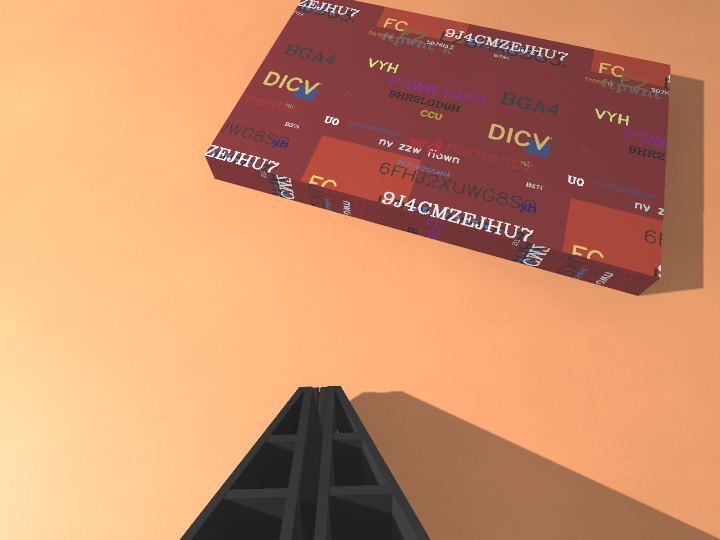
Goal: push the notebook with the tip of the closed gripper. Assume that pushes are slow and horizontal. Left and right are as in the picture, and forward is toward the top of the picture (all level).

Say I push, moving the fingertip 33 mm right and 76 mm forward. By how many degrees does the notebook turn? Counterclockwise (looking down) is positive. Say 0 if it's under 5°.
0

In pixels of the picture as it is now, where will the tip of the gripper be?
(428, 173)
